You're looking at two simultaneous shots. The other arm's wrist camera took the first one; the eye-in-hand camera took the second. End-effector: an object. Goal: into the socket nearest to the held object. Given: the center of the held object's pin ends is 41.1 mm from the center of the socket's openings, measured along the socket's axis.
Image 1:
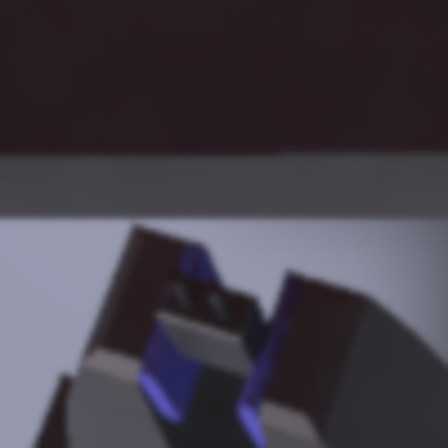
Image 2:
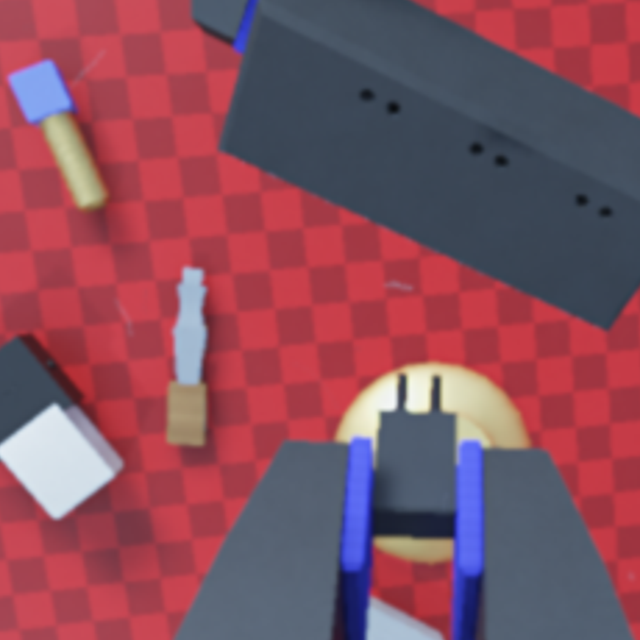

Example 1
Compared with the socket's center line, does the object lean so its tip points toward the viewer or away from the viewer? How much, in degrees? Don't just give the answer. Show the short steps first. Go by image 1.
Tip at (195, 282)
20 mm back along its center line: (226, 344)
If it were straight, that would be at (192, 325)
The difference has a component of 17.8 px toward the viewer
At about 10.4 px/mm, that's 17.8 / 10.4 = 1.7 mm
Its tail end leans asin(1.7 / 20) = 5° that way, so its tip points away from the viewer
Answer: Away, 5°
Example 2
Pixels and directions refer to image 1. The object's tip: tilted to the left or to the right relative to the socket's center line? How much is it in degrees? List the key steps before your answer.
Tip at (195, 282)
20 mm back along its center line: (226, 344)
If it were straight, that would be at (192, 325)
The difference has a component of 35.7 px to the right
At about 10.44 px/mm, that's 35.7 / 10.44 = 3.4 mm
Its tail end leans asin(3.4 / 20) = 10° that way, so its tip points to the left
Answer: Left, 10°
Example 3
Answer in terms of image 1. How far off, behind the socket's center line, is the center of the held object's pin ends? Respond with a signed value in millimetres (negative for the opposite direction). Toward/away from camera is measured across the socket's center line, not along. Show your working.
Image 1: tip at (195, 282), socket at (203, 149)
Image 2: tip at (419, 377), socket at (488, 155)
Let g be the gap along the axis, d the offset away from image 1's camera, and s the offset to the right in image 1
s ≈ 0.0 mm
In image 1 it looks 11.3 mm out along the axis: 0.27 g - 0.96 d = 11.3
In image 2 it looks 23.0 mm out along the axis: 0.56 g + 0.82 d + 0.06 s = 23.0
Solving: g = 41.3 mm, d = -0.2 mm
Answer: -0.2
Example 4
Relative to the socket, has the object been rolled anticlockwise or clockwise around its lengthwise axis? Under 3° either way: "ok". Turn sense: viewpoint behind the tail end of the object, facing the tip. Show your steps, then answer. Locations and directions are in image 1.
Across its tip, its midline runs from (192, 289) to (197, 275)
Matched to the socket, that would run from (195, 289) to (195, 274)
So it's rolled about 20° anticlockwise
Answer: Anticlockwise
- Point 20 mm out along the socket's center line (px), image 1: (198, 222)
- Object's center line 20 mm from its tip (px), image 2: (413, 522)
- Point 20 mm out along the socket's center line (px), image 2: (458, 254)
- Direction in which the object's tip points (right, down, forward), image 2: [0.01, -0.78, 0.63]
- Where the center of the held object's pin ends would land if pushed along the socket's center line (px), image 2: (489, 155)
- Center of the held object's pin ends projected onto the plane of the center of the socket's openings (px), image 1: (203, 151)
